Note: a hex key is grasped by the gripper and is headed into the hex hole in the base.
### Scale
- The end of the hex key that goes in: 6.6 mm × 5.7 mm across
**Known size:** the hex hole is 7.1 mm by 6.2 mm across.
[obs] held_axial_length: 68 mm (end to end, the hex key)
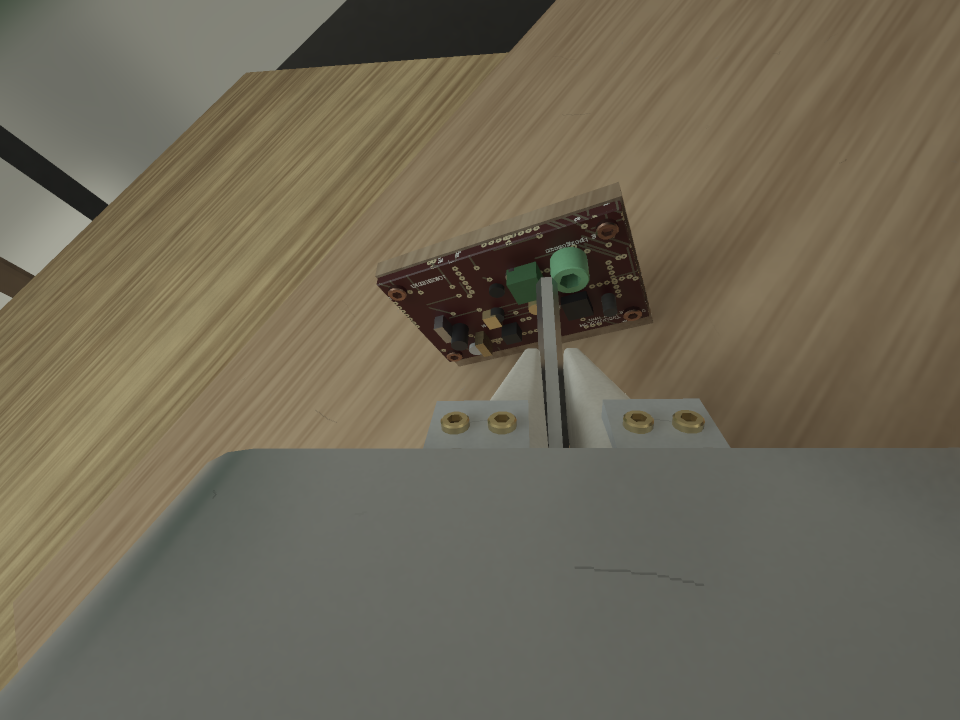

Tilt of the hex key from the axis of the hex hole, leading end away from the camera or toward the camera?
Away

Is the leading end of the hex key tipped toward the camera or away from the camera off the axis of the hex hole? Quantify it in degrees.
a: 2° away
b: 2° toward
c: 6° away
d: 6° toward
a

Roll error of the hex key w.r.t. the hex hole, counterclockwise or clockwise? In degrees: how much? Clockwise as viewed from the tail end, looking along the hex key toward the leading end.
16° clockwise

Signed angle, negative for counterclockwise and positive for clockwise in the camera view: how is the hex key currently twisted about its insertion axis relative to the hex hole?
16°

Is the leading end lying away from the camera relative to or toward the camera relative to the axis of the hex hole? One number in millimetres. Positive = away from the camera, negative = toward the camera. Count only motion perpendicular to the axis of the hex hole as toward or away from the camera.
-3

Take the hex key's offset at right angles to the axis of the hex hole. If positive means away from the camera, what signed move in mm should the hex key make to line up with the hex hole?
+3 mm

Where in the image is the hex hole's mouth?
(570, 281)

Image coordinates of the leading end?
(546, 282)

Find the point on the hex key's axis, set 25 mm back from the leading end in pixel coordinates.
(550, 347)

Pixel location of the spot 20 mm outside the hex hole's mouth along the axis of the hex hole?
(575, 331)

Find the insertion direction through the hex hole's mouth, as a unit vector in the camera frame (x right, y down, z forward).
[0.02, -0.84, 0.54]

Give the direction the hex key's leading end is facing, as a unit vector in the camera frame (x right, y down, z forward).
[0.03, -0.82, 0.57]

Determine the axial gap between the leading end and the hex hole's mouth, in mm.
3

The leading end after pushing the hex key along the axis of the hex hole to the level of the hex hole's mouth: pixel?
(546, 276)

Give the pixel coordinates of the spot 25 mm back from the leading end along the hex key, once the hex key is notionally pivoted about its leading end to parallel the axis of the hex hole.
(550, 349)
